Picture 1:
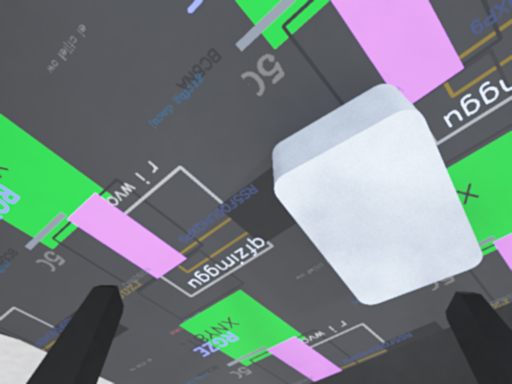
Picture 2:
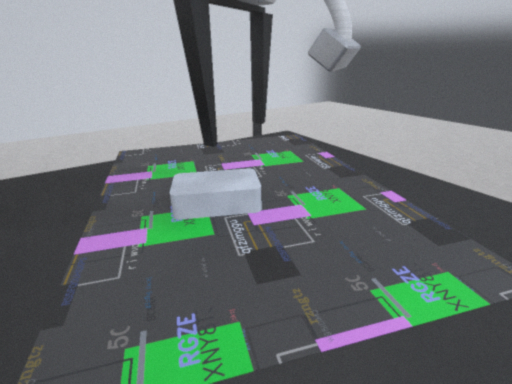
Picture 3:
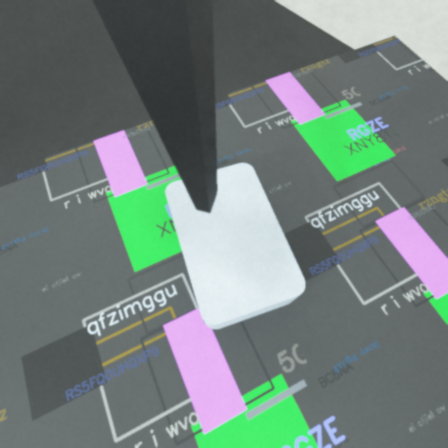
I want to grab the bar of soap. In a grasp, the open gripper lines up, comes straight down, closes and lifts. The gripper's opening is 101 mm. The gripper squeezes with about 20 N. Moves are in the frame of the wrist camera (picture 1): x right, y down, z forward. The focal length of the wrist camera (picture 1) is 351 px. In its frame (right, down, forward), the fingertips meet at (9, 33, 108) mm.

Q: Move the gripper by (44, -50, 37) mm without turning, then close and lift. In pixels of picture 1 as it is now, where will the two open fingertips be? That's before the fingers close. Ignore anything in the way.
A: (261, 146) and (506, 151)

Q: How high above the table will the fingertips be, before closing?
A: 7 mm

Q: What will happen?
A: It's held firmly, and lifts cleanly.
